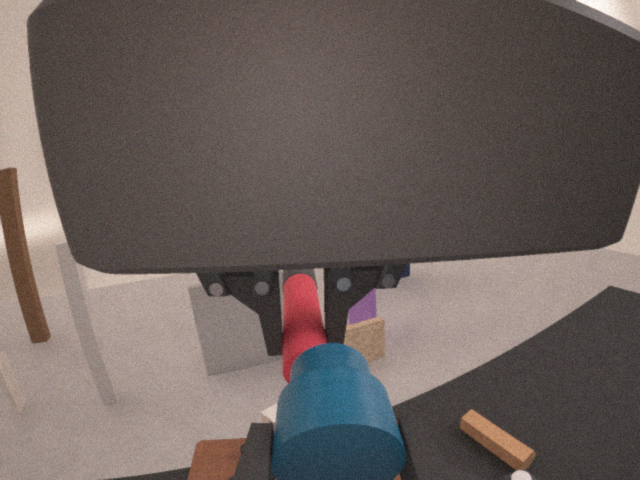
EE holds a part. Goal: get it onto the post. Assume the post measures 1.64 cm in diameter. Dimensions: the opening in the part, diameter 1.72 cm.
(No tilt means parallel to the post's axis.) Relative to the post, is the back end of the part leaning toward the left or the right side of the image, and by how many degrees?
Toward the left side, 3 degrees
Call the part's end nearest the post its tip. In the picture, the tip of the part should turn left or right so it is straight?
left
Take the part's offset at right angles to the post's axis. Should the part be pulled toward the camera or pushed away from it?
pushed
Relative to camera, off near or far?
Near
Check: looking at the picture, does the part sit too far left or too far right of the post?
Too far right
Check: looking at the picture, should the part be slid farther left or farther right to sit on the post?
Farther left
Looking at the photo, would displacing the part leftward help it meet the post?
Yes
